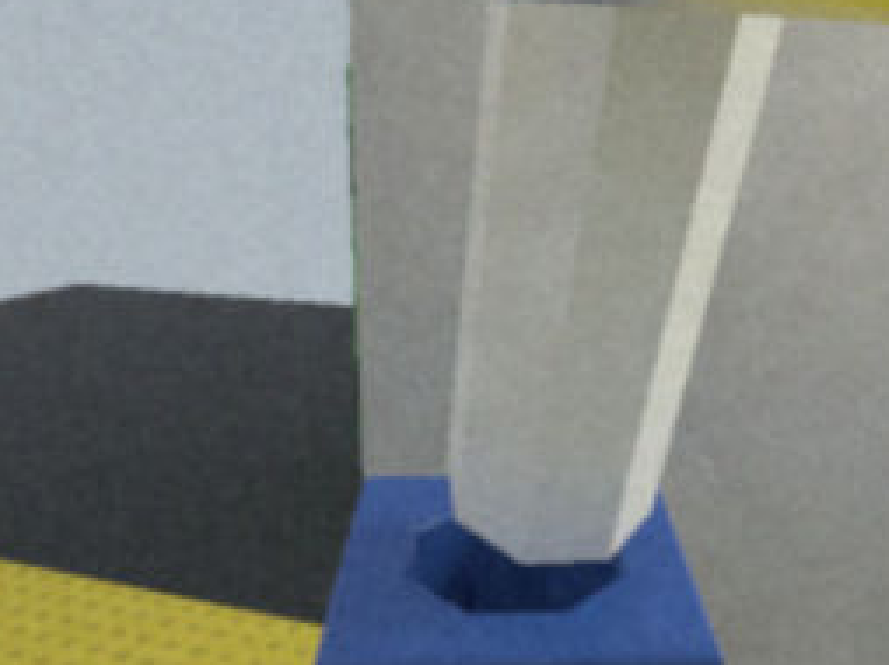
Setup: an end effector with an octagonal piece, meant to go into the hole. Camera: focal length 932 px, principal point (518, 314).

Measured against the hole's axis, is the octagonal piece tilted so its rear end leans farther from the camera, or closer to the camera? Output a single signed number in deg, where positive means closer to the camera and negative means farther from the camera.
18
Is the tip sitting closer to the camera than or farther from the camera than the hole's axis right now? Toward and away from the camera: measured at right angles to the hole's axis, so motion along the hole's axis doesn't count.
farther
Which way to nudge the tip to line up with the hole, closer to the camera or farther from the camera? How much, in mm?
closer, 1.2 mm
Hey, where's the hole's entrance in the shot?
(514, 550)
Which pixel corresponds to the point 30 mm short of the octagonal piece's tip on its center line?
(611, 125)
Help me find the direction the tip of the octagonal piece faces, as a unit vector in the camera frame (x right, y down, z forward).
[-0.11, 0.82, 0.56]
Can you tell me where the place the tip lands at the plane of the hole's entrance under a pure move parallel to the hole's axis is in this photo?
(546, 542)
